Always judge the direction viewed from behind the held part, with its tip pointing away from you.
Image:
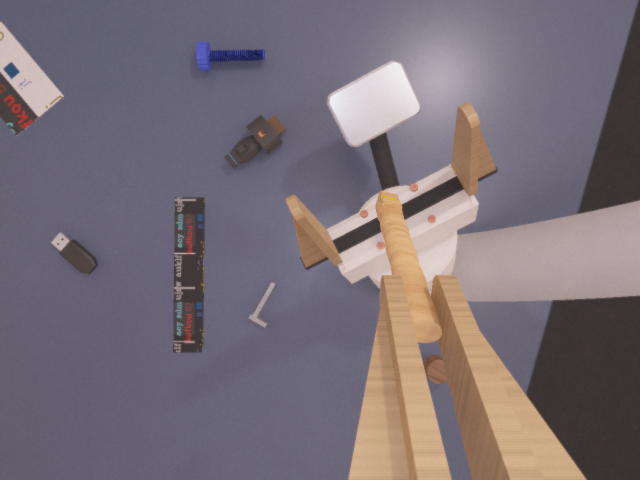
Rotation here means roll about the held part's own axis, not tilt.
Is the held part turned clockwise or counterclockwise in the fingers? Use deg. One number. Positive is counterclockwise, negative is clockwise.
-14
